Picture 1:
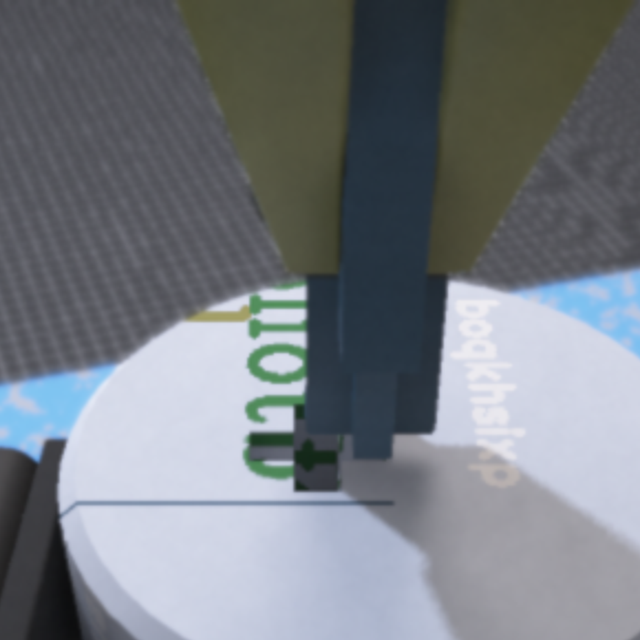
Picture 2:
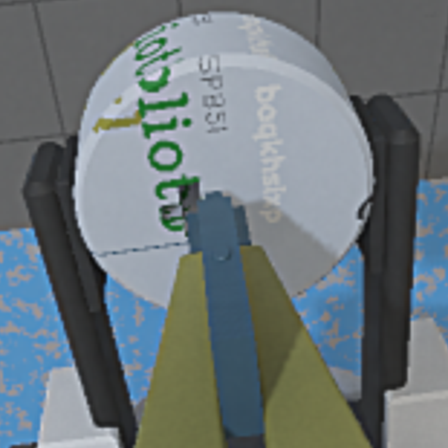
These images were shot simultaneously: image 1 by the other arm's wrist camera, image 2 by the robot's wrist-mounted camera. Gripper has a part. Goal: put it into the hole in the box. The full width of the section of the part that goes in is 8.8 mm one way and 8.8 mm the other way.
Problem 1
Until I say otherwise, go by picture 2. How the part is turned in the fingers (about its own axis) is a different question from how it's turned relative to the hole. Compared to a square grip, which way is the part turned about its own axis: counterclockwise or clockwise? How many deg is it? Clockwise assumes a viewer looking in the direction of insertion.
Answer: 0°
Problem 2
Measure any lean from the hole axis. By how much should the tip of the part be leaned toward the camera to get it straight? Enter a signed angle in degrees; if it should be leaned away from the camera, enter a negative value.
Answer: 5°
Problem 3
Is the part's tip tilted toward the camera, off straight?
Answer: No.
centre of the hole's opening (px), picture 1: [316, 446]
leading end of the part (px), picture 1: [369, 424]
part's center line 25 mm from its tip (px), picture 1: [386, 40]
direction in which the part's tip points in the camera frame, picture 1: [0.00, 0.75, 0.67]
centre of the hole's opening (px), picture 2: [192, 210]
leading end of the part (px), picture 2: [216, 216]
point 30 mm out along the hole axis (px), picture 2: [204, 342]
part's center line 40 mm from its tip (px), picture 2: [238, 388]
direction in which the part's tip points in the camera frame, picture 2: [-0.06, -0.64, 0.77]
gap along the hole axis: 2.2 mm
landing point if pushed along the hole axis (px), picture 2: [215, 208]
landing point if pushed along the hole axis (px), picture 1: [368, 448]
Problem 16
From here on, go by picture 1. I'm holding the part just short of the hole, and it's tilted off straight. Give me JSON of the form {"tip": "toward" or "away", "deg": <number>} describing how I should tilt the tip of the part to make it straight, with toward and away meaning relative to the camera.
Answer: {"tip": "away", "deg": 5}
